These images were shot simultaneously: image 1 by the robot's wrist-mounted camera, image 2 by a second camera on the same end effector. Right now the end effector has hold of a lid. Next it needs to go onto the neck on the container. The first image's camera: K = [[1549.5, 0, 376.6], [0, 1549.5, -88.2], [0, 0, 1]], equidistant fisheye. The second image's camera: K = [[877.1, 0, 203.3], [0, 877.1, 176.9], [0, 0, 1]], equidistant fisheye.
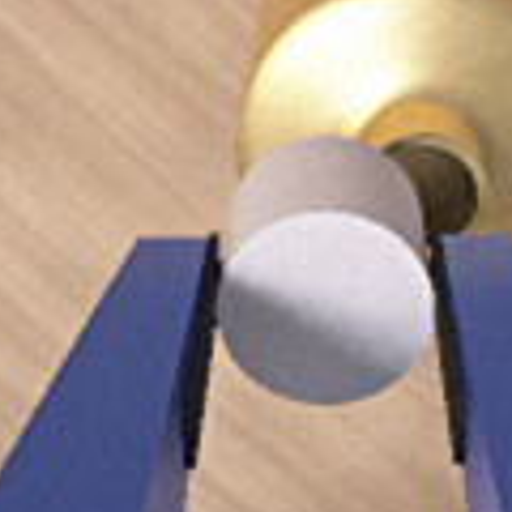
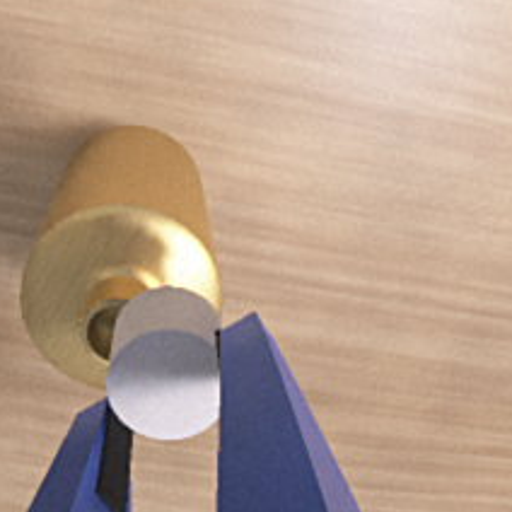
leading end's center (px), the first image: [325, 223]
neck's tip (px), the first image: [423, 197]
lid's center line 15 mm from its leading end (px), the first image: [325, 286]
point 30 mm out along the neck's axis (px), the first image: [442, 310]
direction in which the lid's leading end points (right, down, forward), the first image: [-0.03, -0.20, 0.98]
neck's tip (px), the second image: [117, 334]
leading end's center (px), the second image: [168, 336]
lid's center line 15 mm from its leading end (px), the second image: [168, 371]
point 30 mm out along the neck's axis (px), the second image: [110, 410]
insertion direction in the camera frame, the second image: [-0.05, -0.25, 0.97]
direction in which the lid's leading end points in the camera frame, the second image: [-0.04, -0.22, 0.98]
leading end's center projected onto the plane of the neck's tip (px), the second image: [167, 312]
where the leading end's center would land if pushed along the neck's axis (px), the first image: [325, 187]
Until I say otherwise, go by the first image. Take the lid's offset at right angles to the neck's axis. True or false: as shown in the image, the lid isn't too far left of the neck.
False
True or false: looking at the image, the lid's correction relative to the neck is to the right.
True
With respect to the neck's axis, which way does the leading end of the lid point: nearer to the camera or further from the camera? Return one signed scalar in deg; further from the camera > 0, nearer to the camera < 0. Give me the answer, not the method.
-2
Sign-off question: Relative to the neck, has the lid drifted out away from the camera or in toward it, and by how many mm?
In toward the camera, 2 mm
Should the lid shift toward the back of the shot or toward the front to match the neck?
Toward the back
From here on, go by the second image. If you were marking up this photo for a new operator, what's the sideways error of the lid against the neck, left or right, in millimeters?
Right, 9 mm
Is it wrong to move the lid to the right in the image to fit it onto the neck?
Yes
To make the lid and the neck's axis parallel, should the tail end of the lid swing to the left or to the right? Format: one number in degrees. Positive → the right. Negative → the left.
+1
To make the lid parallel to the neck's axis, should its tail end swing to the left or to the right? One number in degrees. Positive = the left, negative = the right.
-1
